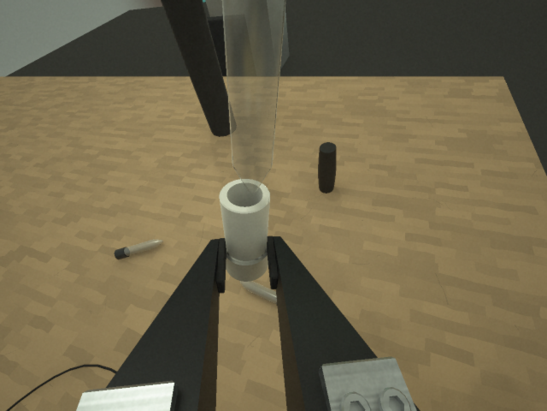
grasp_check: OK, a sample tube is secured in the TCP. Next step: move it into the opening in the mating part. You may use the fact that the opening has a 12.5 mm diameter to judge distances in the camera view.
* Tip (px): (252, 190)
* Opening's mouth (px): (245, 194)
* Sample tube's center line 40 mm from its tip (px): (253, 47)
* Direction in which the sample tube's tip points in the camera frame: [-0.07, 0.70, 0.71]
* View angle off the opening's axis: 47 degrees
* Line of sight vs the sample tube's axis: 48 degrees
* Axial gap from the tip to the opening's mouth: 5 mm
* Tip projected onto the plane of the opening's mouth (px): (252, 200)

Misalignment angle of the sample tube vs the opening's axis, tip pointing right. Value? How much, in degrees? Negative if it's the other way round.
-1

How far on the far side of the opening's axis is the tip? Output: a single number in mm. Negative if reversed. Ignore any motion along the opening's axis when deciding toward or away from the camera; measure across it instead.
-3

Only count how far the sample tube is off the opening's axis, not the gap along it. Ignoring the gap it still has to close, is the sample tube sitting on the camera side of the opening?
Yes

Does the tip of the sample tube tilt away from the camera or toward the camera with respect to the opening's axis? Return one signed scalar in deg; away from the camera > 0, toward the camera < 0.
0
